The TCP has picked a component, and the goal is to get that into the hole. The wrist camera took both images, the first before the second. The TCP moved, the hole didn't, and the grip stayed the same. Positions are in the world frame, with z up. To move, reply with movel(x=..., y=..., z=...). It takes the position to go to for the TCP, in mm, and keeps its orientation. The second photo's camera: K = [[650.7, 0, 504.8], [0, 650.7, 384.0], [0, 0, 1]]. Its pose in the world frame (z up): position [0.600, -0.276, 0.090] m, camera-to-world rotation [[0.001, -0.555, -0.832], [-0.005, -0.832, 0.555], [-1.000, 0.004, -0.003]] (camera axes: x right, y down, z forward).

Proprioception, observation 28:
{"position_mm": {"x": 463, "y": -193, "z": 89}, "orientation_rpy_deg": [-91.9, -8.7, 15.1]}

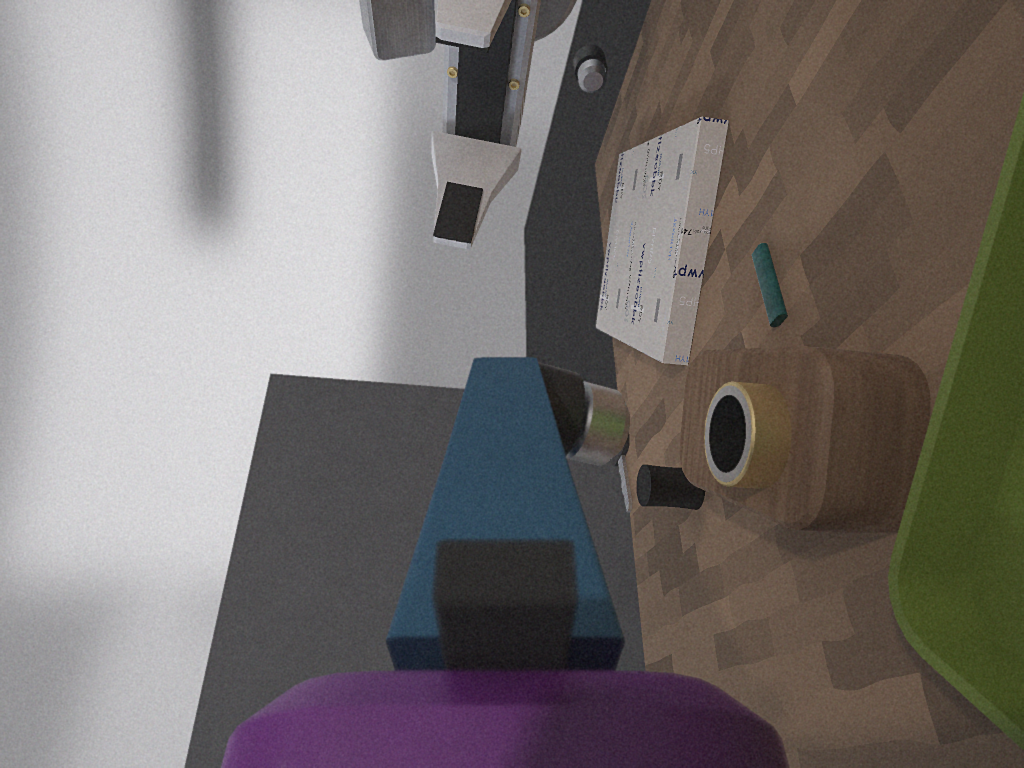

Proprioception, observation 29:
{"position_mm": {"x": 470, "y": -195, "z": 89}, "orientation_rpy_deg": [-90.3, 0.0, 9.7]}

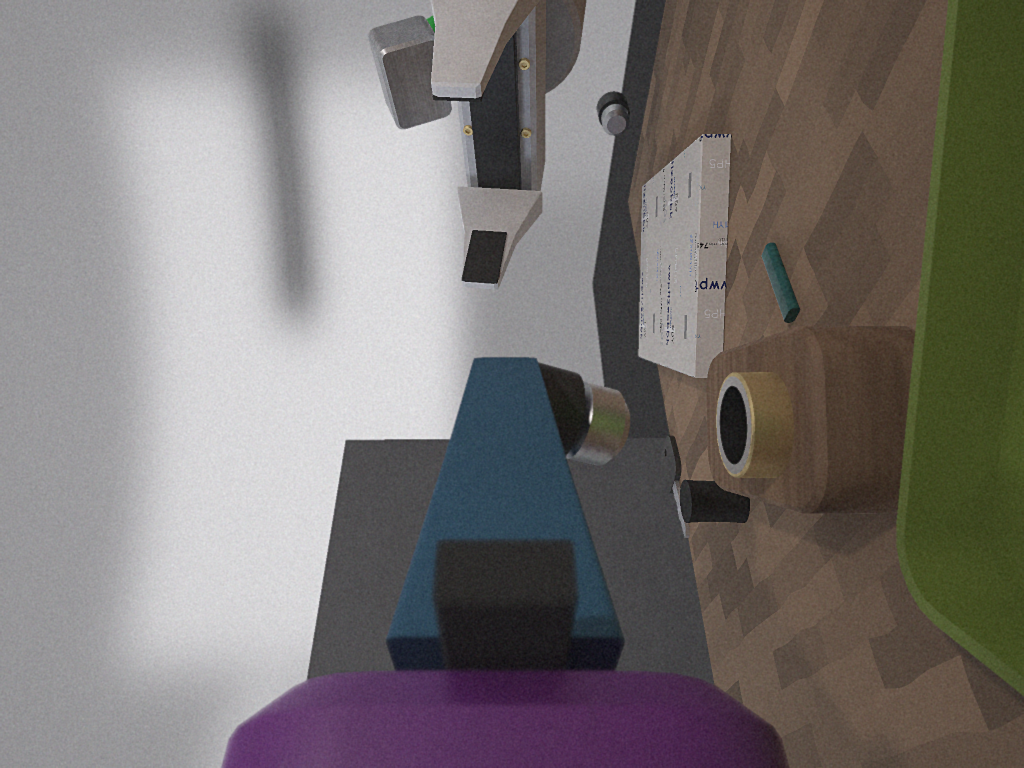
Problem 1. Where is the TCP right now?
{"x": 470, "y": -195, "z": 89}
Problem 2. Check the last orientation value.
[-90.3, 0.0, 9.7]
